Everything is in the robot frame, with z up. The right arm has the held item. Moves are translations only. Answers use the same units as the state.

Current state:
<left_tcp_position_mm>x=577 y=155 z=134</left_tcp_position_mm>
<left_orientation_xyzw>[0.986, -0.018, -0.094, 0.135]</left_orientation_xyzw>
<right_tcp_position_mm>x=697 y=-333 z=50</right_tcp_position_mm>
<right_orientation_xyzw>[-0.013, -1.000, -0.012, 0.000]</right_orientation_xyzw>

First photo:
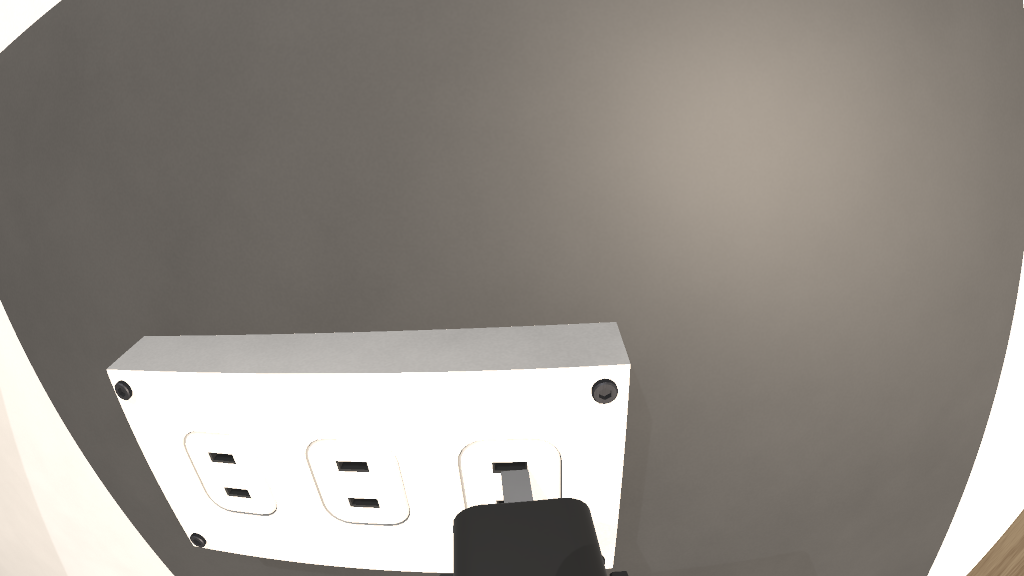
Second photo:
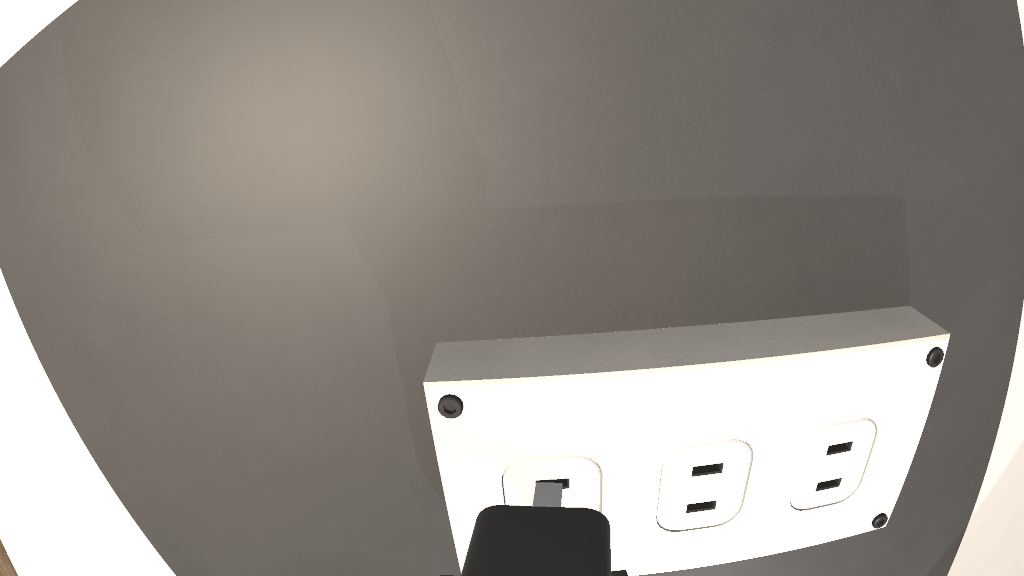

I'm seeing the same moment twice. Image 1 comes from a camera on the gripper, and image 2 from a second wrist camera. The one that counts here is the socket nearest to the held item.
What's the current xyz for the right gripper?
x=697 y=-333 z=50
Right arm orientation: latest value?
[-0.013, -1.000, -0.012, 0.000]
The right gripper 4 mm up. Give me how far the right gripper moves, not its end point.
x=0 y=0 z=4
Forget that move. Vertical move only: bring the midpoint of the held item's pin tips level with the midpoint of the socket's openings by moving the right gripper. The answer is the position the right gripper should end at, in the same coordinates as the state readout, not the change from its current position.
x=697 y=-333 z=49
